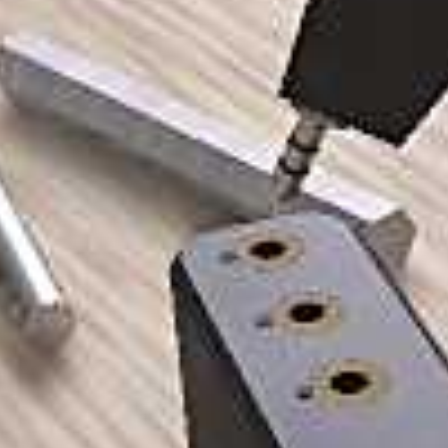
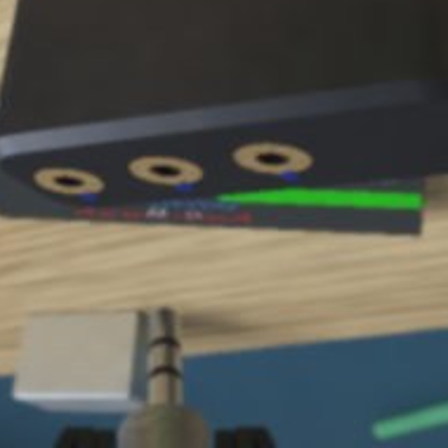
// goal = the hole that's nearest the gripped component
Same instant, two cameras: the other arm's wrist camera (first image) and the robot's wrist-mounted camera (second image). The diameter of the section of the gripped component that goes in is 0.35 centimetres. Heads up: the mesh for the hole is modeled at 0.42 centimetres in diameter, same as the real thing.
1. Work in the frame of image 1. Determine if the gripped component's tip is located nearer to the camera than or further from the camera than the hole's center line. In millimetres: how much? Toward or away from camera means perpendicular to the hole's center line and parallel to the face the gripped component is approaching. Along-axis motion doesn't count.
1.0 mm nearer

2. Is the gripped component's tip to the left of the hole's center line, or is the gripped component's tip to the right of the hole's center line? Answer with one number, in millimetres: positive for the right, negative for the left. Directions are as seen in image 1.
-1.8

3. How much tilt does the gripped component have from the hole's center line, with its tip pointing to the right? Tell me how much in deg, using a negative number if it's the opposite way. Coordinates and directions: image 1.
-23

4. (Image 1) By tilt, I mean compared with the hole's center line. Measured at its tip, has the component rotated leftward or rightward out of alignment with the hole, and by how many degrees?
Leftward, 23°

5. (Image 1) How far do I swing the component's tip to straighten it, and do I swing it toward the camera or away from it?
12°, toward the camera
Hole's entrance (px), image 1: (306, 313)
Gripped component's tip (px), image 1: (280, 194)
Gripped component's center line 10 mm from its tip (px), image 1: (312, 126)
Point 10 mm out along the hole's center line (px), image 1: (300, 235)
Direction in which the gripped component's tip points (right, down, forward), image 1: [-0.27, 0.76, 0.59]
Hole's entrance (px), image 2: (165, 170)
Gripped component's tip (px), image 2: (165, 314)
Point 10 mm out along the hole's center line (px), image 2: (157, 255)
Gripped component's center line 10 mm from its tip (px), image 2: (165, 395)
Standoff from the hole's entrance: 16.0 mm
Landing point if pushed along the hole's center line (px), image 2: (177, 175)
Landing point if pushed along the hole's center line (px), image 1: (290, 319)

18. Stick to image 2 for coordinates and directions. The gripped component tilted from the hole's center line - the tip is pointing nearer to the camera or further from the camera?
Further

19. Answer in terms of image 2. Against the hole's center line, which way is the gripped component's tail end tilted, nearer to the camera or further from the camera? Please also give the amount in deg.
26° nearer
